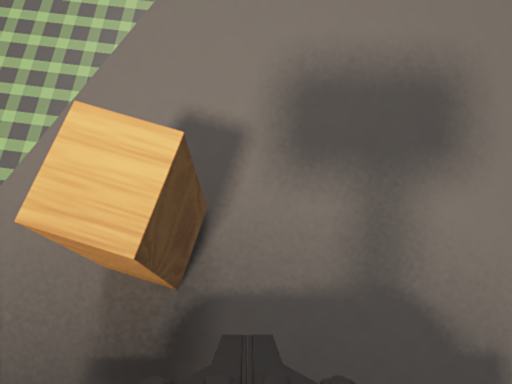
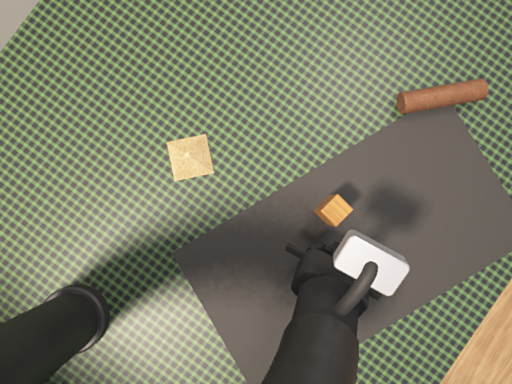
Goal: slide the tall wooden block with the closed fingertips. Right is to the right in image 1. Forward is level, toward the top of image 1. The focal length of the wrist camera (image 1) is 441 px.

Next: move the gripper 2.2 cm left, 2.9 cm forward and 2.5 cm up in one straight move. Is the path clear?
No
